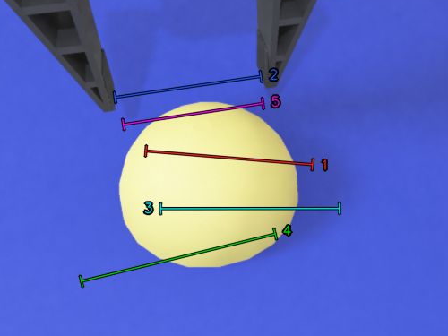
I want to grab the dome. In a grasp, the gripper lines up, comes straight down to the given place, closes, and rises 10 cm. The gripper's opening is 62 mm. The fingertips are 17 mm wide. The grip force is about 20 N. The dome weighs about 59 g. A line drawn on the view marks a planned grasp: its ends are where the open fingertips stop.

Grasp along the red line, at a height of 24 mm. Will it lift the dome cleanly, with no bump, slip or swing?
No
